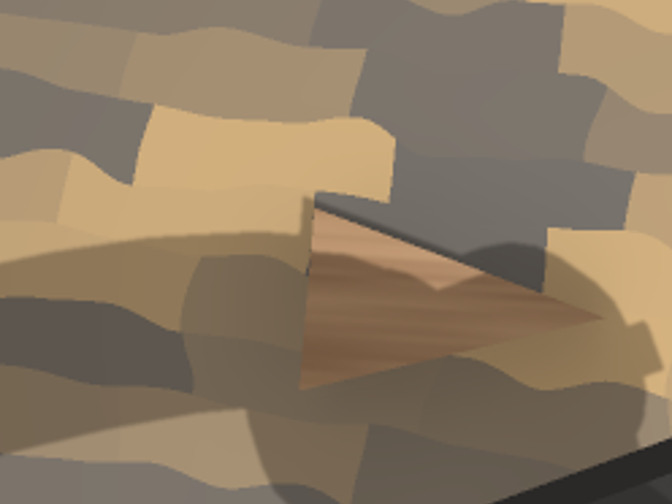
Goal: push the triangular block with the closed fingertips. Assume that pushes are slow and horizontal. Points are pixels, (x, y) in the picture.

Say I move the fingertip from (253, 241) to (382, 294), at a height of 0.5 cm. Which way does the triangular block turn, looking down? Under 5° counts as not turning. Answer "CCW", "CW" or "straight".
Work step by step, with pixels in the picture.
In the picture, it goes mostly right.
The center of mass is at (412, 304).
The push's line passes through the center of mass.
Pushing right, through the center of mass, slides it with almost no turn.
Answer: straight
